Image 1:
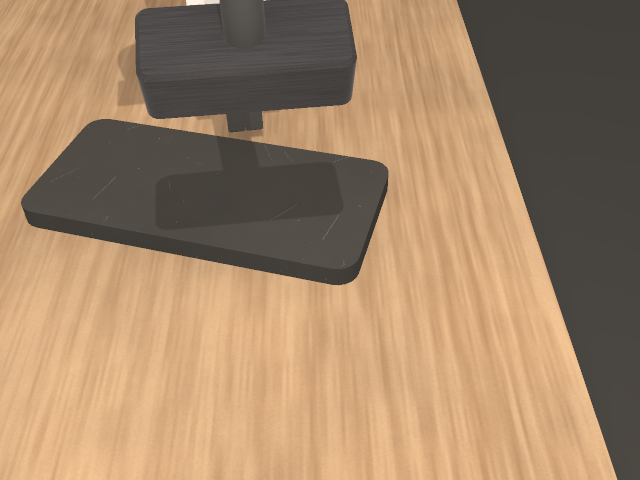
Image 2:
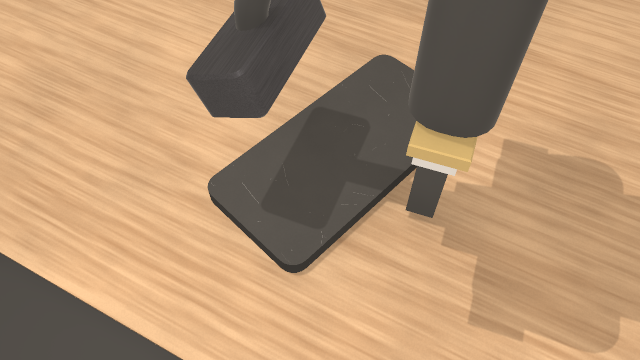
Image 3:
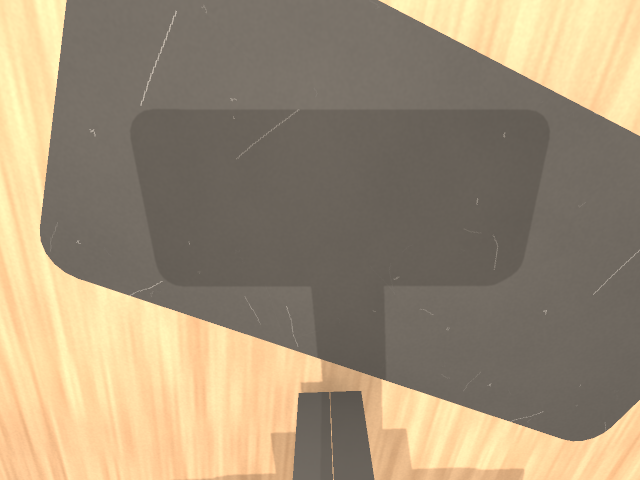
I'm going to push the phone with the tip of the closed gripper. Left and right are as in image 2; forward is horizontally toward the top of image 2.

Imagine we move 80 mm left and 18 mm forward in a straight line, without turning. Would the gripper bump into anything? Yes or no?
Yes
